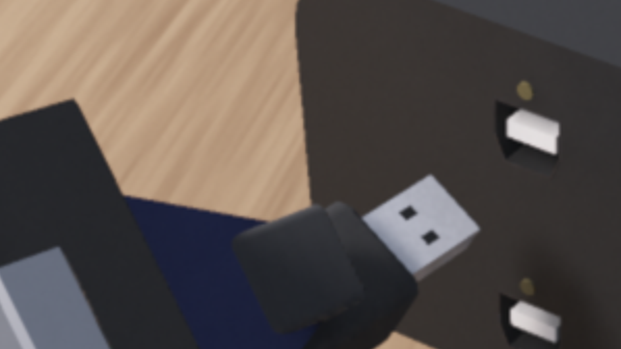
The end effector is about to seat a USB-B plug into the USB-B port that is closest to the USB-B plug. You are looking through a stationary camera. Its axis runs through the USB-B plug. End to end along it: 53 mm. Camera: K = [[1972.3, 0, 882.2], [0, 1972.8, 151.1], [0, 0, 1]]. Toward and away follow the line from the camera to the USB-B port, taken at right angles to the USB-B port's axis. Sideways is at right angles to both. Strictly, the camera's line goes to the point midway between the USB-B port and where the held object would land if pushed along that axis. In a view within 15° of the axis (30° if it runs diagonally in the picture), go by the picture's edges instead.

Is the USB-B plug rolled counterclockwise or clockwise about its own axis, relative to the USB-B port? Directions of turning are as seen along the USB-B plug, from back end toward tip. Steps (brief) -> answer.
Across its tip, its midline runs from [421, 191] to [469, 244]
Matched to the USB-B port, that would run from [418, 203] to [472, 232]
So it's rolled about 29° clockwise
Answer: clockwise

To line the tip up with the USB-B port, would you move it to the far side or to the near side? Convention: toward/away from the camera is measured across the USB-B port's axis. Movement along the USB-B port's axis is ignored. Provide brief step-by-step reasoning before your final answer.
Tip at [445, 217], USB-B port at [527, 140]
Gap along the axis ≈ 11.7 mm
Pushed straight in, it lands at [507, 166]
Its miss has a component of 31.8 px to the far side
Scale that way ≈ 5.95 px/mm
Offset = 31.8 / 5.95 = 5.3 mm
Answer: near side

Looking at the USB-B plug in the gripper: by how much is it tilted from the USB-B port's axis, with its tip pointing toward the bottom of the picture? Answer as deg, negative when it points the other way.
5

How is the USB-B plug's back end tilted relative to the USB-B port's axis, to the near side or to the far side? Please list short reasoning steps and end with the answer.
If it were straight, the USB-B plug would be seen about 51° from end-on
It's seen about 56° from end-on
Its back end leans 56 - 51 = 5° to the far side, so its tip points to the near side
Answer: far side
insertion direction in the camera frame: [0.44, -0.48, 0.76]
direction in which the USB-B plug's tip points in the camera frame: [0.55, -0.44, 0.71]
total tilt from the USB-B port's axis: 7°
